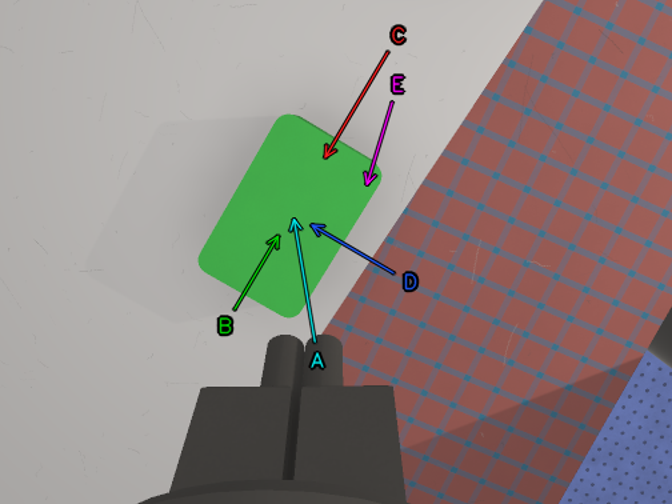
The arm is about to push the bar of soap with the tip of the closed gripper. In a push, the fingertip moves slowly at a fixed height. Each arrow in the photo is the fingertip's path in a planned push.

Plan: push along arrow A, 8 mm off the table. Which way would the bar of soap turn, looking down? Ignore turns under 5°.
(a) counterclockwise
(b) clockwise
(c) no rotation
b
